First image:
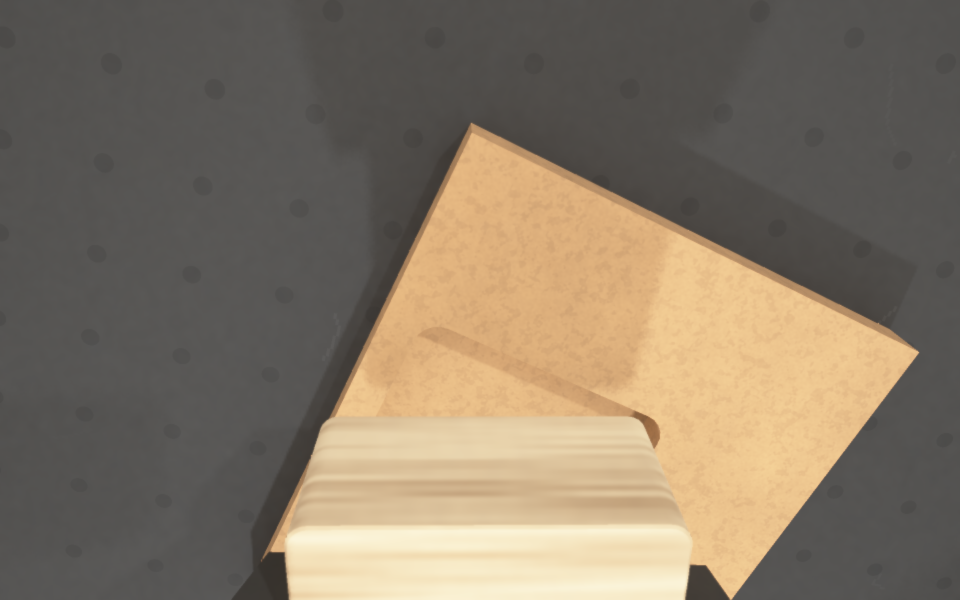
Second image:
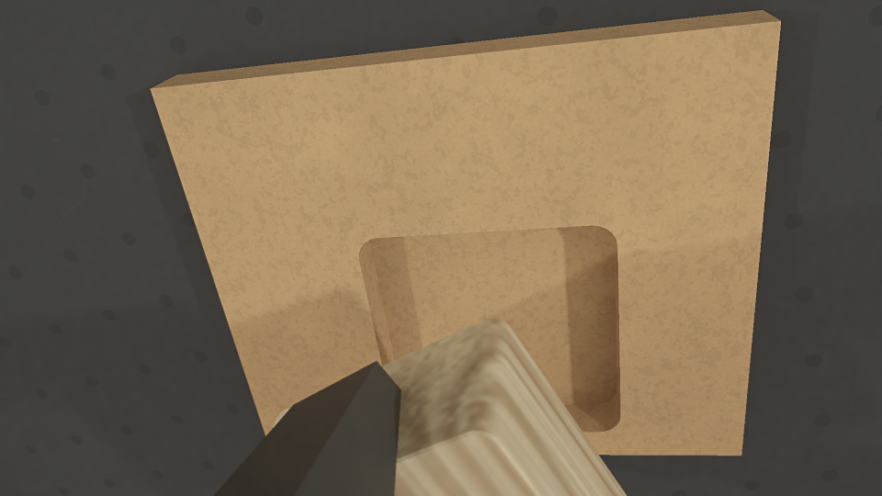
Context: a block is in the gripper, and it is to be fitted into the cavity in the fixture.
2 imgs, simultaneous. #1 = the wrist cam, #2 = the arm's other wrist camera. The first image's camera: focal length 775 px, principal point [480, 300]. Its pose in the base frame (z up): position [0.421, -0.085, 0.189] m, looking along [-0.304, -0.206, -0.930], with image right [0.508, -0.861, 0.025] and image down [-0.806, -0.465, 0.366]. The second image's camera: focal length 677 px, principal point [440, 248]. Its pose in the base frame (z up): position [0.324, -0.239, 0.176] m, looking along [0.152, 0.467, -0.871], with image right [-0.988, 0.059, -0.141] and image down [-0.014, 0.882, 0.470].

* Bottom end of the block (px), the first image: [481, 548]
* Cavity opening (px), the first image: [489, 480]
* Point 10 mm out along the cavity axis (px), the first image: [491, 507]
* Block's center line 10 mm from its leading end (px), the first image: [483, 587]
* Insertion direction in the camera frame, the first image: [-0.02, -0.37, 0.93]
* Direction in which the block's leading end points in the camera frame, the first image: [-0.02, -0.37, 0.93]
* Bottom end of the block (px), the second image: [453, 462]
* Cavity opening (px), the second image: [494, 340]
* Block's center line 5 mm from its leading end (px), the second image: [450, 480]
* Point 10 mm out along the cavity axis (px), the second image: [491, 365]
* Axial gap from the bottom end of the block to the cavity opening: 33.7 mm
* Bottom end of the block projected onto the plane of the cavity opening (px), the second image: [470, 361]
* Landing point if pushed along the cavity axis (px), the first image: [477, 447]
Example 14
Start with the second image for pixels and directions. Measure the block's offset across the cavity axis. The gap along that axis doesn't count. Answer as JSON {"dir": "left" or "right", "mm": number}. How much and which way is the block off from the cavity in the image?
{"dir": "left", "mm": 5.0}
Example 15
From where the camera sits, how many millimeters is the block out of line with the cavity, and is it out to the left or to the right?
5.0 mm, to the left
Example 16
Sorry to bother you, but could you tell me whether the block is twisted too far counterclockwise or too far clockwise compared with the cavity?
Counterclockwise
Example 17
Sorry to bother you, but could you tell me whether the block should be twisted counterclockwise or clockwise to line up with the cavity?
Clockwise
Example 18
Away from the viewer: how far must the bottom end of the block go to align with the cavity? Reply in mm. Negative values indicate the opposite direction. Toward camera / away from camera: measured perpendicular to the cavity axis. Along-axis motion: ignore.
-7.5
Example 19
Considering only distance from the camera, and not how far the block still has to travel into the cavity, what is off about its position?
It is too far from the camera
